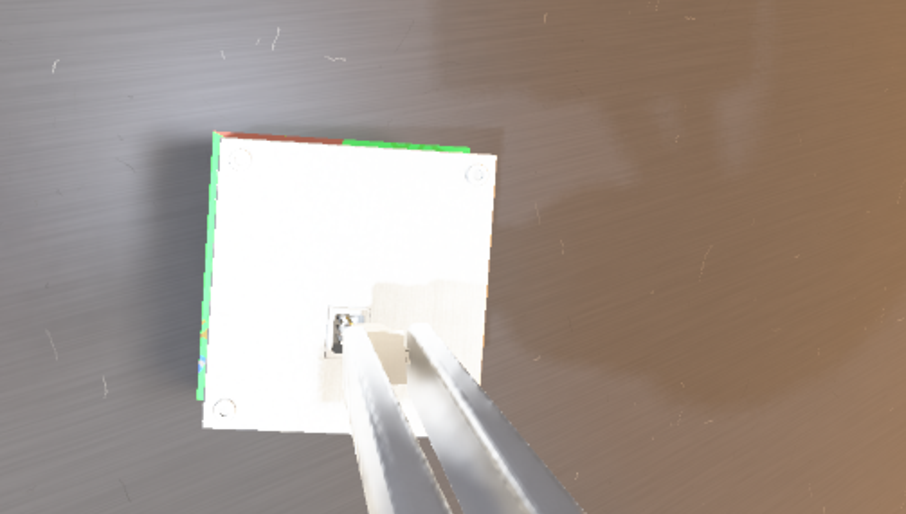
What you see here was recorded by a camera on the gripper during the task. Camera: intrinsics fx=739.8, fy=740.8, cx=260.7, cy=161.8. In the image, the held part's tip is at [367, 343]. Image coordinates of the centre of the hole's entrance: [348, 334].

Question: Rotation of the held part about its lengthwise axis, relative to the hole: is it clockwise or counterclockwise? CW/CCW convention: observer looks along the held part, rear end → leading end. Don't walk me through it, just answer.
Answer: Counterclockwise
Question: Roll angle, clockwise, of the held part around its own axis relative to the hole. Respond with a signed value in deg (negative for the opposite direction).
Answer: -6.0
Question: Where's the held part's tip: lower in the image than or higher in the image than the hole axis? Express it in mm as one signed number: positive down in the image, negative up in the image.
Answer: -1
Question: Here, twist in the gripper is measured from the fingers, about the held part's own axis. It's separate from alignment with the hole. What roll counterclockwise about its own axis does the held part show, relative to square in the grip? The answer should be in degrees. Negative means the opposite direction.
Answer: 0.1
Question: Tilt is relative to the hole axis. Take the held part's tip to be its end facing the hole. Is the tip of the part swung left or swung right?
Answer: It's swung right.
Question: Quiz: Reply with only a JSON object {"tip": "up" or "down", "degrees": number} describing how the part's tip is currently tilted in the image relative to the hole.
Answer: {"tip": "down", "degrees": 8.2}
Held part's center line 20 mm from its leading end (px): [383, 355]
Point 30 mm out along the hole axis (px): [372, 369]
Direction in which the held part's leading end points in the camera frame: [-0.03, 0.11, 0.99]
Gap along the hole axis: 11 mm
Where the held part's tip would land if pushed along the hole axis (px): [358, 331]
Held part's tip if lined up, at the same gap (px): [356, 345]
